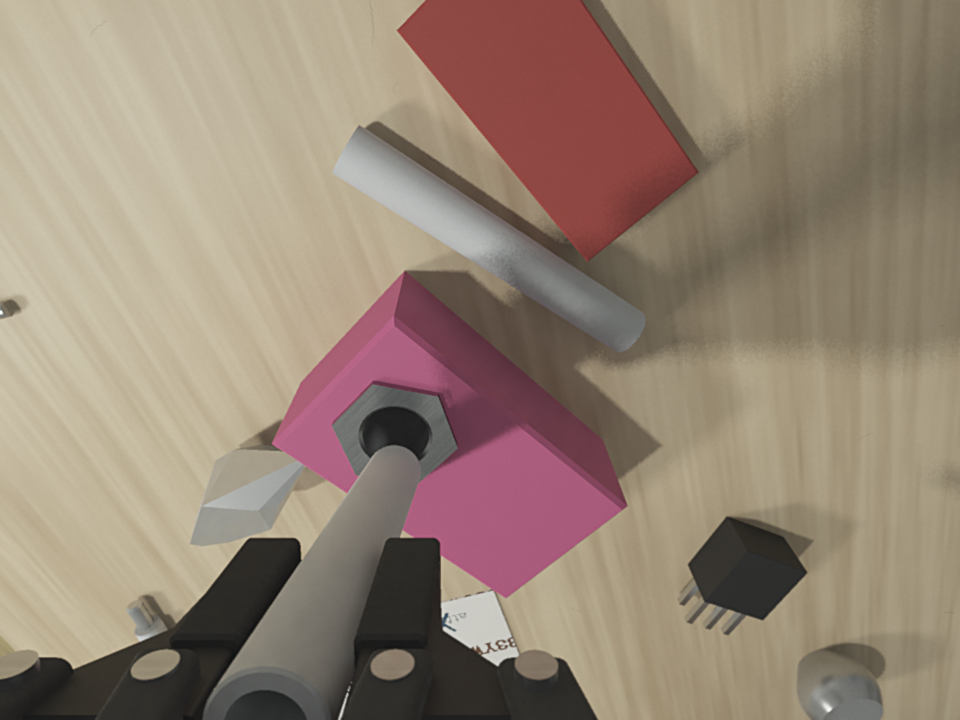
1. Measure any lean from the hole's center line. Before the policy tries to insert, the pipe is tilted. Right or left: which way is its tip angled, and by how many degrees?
Right, 6 degrees
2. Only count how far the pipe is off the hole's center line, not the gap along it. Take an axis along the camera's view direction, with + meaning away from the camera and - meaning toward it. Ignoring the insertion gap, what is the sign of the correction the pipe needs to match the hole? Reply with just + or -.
-
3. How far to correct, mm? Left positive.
1 mm
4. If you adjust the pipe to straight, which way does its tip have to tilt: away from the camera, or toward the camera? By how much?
Toward the camera, 20 degrees
